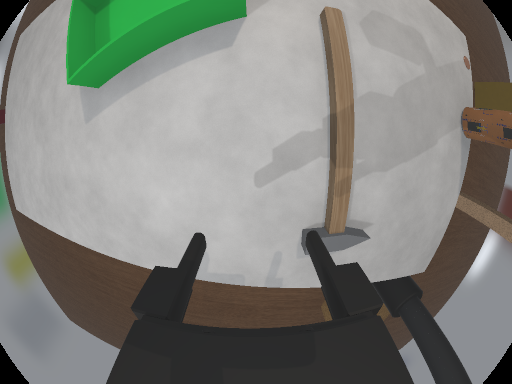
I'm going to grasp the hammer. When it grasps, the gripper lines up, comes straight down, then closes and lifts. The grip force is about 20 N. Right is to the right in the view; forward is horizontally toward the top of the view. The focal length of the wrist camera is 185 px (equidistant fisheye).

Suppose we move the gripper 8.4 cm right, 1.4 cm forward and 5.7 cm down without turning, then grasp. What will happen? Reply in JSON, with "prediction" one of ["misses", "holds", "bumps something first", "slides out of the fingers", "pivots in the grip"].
{"prediction": "holds"}

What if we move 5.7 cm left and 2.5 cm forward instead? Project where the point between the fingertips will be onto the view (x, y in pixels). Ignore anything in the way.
(172, 207)

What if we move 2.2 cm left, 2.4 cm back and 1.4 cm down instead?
(229, 254)
